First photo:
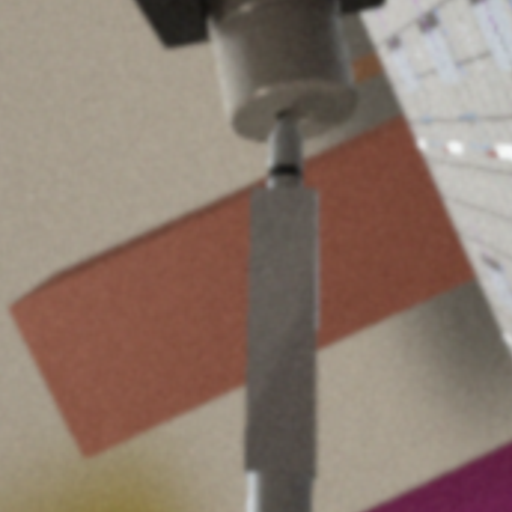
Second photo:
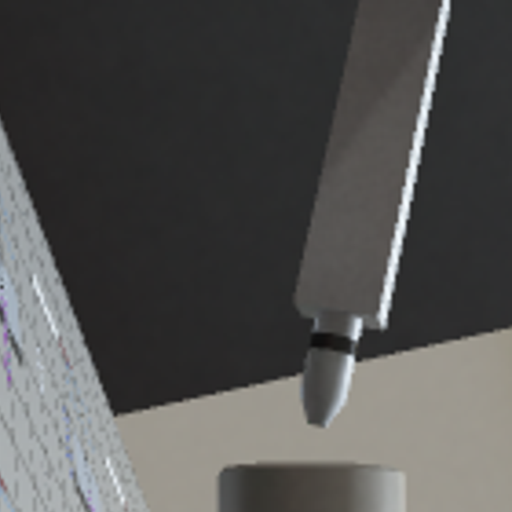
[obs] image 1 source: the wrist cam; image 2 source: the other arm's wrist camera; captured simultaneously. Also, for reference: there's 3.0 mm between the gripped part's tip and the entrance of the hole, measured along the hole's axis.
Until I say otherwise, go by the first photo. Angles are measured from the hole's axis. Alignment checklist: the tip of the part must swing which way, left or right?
left
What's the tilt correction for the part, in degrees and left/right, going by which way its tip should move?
11° left
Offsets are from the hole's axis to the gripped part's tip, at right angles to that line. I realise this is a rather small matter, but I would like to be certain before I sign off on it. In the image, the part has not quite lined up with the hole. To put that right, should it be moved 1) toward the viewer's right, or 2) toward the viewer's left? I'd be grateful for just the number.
1
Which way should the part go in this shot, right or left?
It should go right.
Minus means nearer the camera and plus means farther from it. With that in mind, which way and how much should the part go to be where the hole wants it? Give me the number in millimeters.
+5.3 mm
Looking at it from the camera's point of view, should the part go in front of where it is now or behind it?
behind
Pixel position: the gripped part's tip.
(286, 120)
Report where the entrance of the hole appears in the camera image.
(293, 115)
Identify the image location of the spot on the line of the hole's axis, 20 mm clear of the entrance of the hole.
(326, 282)
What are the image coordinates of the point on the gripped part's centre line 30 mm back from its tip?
(282, 397)
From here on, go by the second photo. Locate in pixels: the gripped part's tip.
(316, 425)
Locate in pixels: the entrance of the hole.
(311, 469)
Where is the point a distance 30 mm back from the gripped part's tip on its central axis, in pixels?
(391, 70)
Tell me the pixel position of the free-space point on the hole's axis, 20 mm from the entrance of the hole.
(315, 228)
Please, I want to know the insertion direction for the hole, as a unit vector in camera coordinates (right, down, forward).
[0.00, 0.97, -0.26]
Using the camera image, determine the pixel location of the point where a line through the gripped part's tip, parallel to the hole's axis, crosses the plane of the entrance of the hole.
(316, 464)
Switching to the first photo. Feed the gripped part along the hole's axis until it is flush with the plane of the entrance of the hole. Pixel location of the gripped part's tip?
(282, 95)
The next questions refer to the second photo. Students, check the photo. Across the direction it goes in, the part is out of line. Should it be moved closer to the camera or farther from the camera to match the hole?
Farther
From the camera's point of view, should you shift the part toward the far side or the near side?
The far side
